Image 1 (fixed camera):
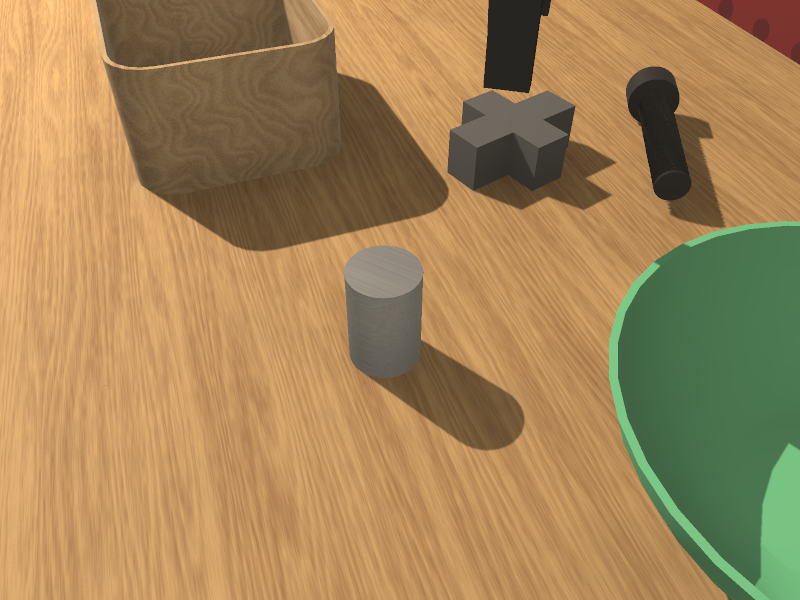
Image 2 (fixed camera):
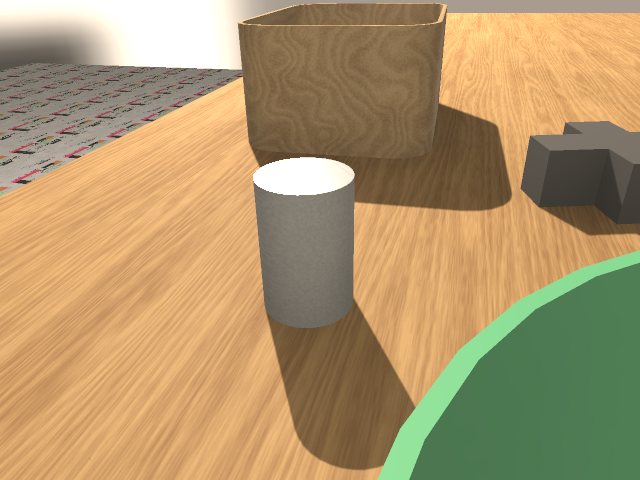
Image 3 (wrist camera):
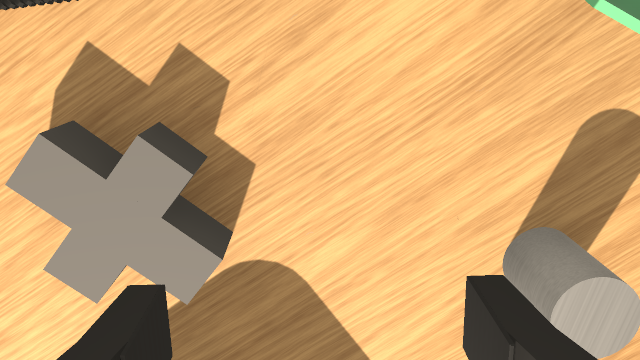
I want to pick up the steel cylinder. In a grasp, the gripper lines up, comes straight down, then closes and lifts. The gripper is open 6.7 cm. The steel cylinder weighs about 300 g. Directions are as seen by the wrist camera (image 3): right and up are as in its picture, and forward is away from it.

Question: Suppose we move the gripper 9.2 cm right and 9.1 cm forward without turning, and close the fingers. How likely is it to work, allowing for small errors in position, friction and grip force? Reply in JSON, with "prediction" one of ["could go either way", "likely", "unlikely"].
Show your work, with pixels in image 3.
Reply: Open fingertips: [466, 260] and [635, 255]
Their height above the table: 1.8 cm
Way in: clear.
The fingers overlap it by 3.0 cm from their tips.
Width at the pads: 3.1 cm
Once gripped, the pads press on it head-on.
Weight: about 300 g
Center of mass: [564, 287], 1.0 cm horizontally from the middle of where it's gripped
The pads can hold that.
Answer: {"prediction": "likely"}

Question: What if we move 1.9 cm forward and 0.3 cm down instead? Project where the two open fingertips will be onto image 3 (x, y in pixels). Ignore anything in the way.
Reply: [189, 313] and [444, 306]

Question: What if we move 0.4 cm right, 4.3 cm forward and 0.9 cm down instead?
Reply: [221, 315] and [440, 308]

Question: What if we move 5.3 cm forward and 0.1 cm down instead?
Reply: [214, 279] and [419, 273]

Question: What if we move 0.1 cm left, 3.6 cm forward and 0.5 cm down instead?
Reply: [200, 306] and [428, 300]

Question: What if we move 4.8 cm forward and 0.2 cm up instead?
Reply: [211, 274] and [424, 268]
